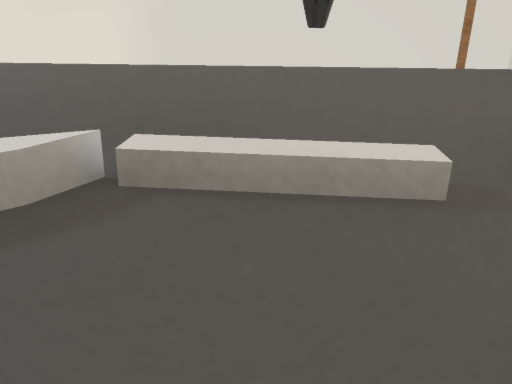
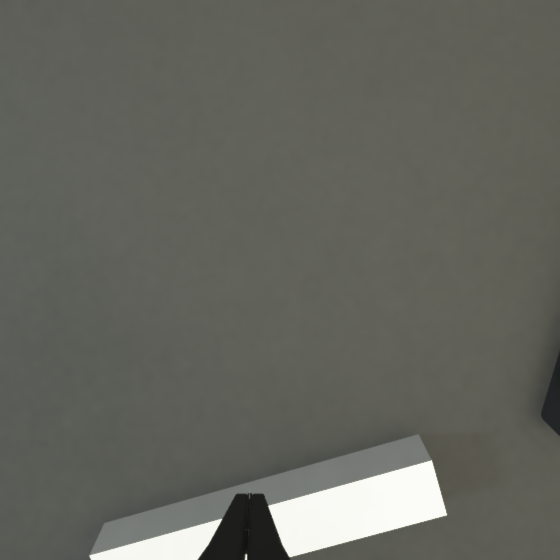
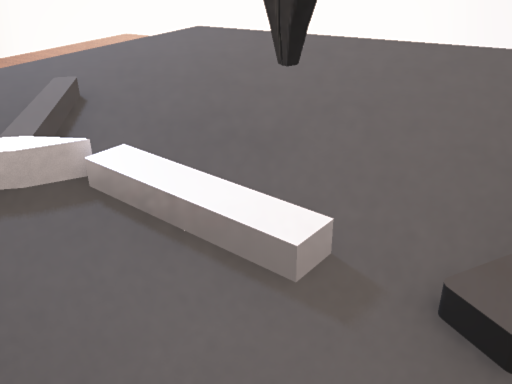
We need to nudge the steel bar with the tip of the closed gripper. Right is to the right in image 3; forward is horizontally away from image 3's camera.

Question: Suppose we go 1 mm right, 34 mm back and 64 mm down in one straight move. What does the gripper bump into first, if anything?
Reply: Nothing
